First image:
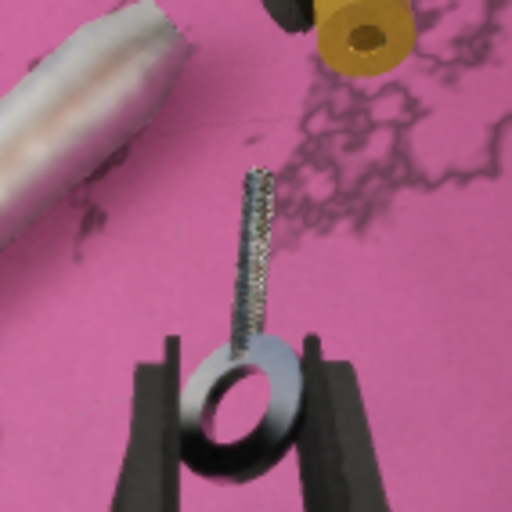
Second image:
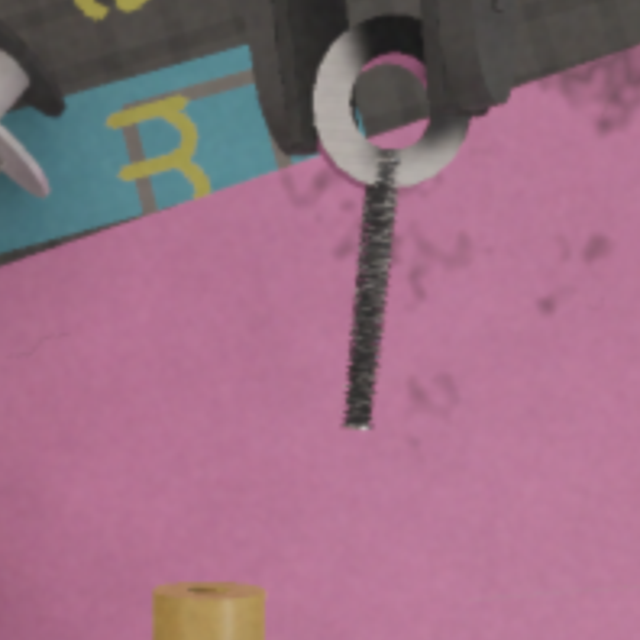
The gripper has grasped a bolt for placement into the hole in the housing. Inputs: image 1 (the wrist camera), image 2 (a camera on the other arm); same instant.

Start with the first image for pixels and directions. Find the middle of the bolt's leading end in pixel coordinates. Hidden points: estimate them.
(259, 176)

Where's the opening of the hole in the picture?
(366, 40)

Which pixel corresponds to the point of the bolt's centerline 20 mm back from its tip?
(249, 300)

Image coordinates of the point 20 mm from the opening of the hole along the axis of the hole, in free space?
(380, 142)

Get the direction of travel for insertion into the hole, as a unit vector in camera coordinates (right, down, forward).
[0.03, -0.77, 0.64]

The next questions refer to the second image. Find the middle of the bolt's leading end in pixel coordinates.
(356, 429)

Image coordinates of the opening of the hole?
(209, 589)

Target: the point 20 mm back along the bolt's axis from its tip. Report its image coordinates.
(375, 245)

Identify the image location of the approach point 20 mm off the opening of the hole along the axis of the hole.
(210, 417)

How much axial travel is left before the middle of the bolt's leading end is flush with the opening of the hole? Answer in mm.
19 mm

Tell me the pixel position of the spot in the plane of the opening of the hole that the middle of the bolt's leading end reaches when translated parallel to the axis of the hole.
(352, 592)

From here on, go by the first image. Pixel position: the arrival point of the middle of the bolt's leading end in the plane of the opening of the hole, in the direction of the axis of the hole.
(257, 82)

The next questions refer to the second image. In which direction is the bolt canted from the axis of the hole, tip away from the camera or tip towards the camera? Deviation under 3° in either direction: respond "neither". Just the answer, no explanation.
neither

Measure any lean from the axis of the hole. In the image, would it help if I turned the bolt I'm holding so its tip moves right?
Yes

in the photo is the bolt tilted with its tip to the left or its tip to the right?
left

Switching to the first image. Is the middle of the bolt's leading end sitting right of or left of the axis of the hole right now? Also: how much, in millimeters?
16 mm left

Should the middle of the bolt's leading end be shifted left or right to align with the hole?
Right

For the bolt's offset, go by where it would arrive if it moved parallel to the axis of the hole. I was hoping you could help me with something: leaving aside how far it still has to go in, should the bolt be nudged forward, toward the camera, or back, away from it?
forward

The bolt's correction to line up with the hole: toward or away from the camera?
Toward
